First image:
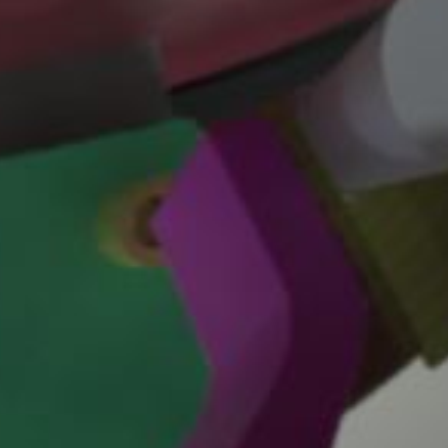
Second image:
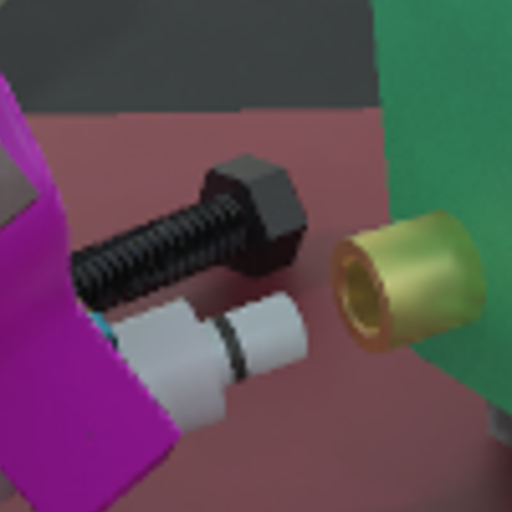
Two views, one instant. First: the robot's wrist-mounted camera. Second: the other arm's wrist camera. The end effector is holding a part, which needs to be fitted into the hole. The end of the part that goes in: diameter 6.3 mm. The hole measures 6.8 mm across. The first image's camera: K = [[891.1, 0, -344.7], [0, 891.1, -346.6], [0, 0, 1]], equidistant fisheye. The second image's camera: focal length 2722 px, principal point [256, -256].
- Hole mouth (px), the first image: [162, 221]
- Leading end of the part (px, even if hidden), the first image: [190, 207]
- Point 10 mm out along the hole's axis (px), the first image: [195, 218]
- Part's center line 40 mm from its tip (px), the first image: [434, 81]
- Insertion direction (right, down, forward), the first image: [0.16, 0.59, 0.79]
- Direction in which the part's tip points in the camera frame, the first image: [0.00, 0.70, 0.71]
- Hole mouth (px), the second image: [360, 297]
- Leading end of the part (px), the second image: [295, 324]
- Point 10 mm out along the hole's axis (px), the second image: [267, 327]
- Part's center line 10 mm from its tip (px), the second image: [196, 361]
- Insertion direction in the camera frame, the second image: [0.87, -0.18, 0.46]
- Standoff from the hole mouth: 7 mm
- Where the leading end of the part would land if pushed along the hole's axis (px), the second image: [355, 304]
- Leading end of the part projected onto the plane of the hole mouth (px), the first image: [168, 210]

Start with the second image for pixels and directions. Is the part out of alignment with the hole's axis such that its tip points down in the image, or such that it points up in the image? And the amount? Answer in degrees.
Up, 2°

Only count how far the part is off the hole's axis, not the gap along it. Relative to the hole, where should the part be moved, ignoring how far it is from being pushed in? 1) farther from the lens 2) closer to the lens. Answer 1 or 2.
2

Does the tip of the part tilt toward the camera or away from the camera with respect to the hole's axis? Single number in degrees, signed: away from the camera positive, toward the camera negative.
-12

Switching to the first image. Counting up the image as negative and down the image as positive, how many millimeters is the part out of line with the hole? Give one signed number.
-1 mm

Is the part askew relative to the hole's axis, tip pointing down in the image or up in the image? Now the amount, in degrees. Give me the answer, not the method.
Down, 9°

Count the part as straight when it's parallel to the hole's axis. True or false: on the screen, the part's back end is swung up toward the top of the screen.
True
